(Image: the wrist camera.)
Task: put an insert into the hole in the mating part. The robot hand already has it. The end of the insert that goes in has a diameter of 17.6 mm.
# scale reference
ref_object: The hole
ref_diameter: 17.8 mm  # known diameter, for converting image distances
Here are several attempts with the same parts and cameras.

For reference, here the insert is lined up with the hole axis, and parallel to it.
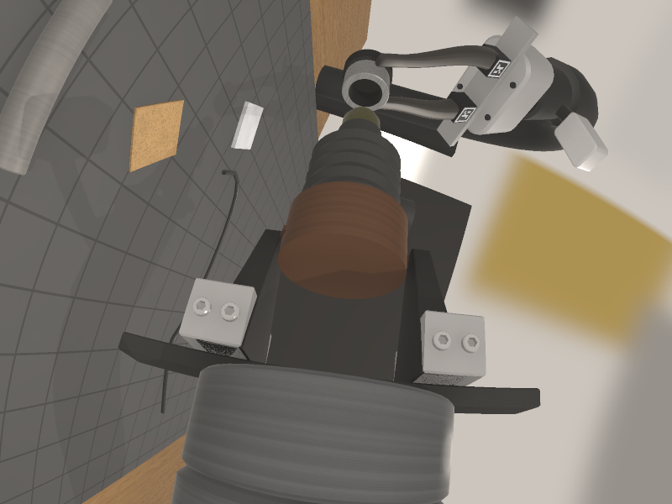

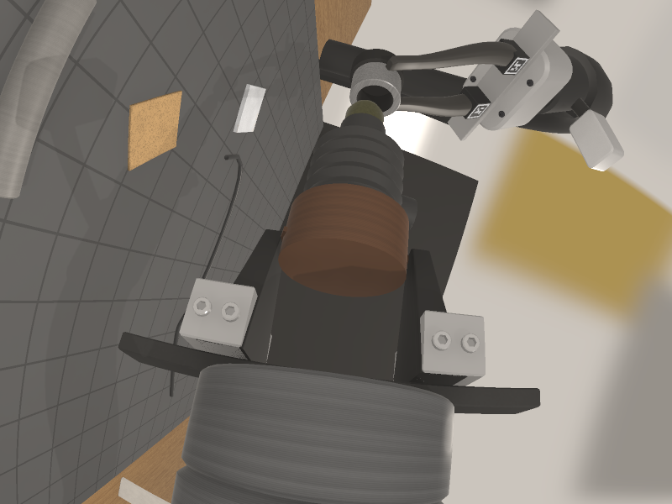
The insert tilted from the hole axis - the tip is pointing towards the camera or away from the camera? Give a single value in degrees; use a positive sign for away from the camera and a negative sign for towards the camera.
+2

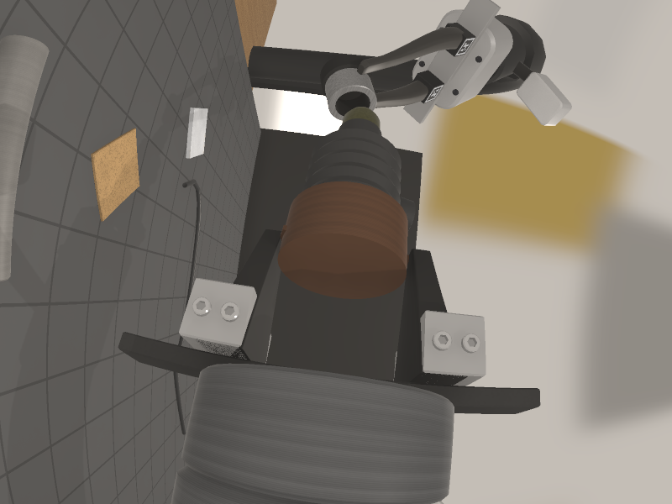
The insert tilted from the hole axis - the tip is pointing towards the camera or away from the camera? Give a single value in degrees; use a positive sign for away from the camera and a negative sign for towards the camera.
+10

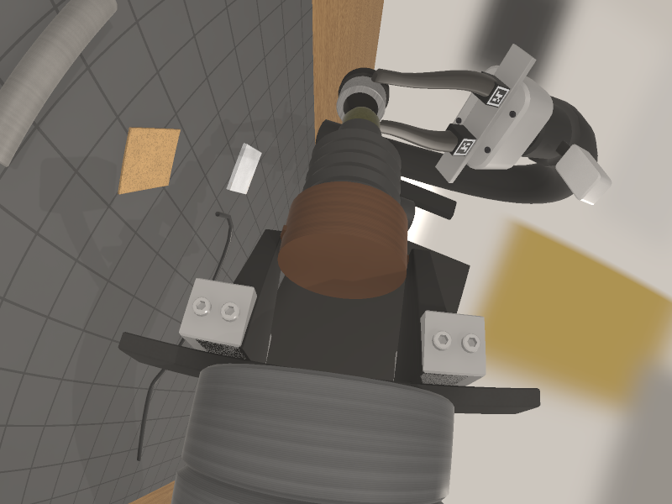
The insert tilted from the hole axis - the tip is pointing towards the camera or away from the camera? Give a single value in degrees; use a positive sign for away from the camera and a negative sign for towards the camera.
-10

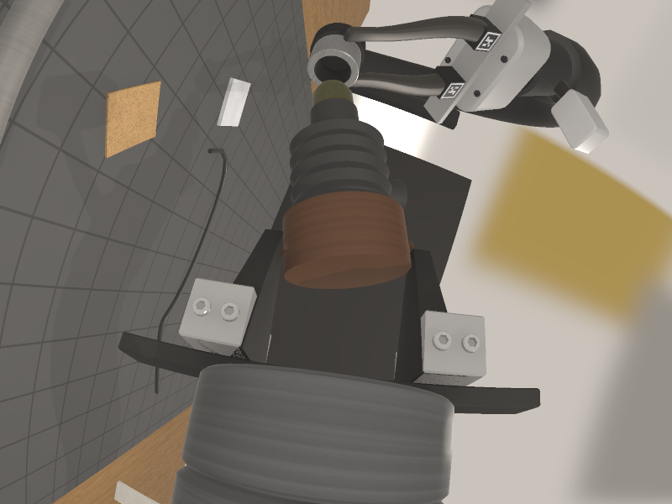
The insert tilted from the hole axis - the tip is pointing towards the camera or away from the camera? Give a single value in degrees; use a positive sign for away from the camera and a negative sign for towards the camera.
-6

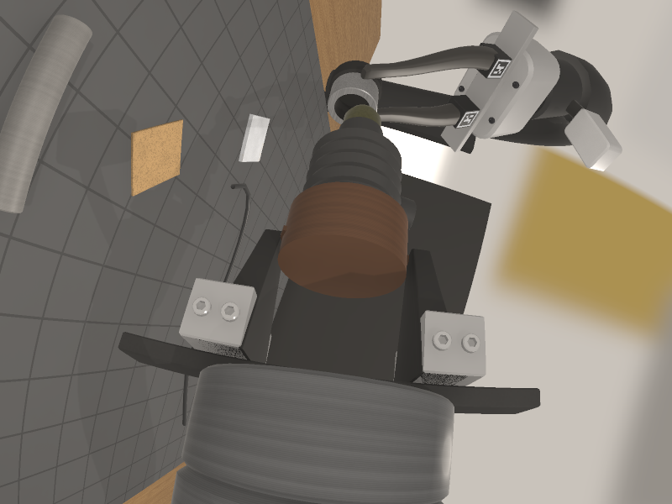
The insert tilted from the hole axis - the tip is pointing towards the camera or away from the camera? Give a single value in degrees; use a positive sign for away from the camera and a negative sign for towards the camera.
-1

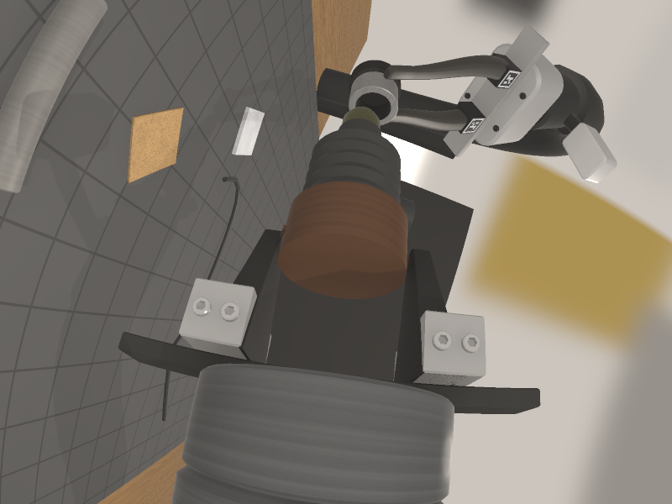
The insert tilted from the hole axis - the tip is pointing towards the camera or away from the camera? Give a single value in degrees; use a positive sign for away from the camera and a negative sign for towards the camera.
0

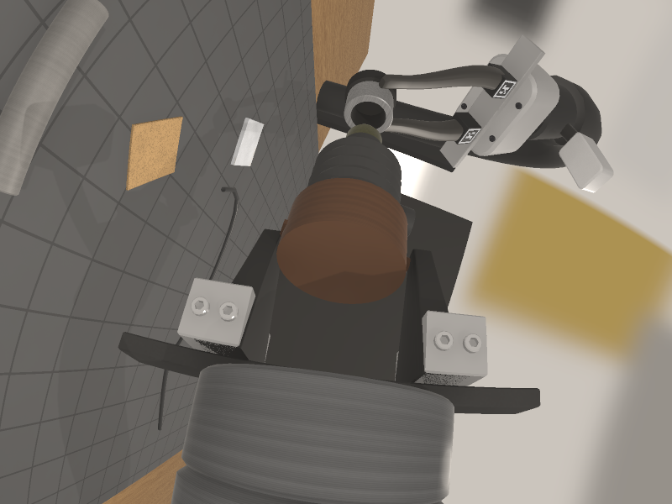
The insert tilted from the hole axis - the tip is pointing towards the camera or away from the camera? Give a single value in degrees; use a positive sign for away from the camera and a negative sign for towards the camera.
+6
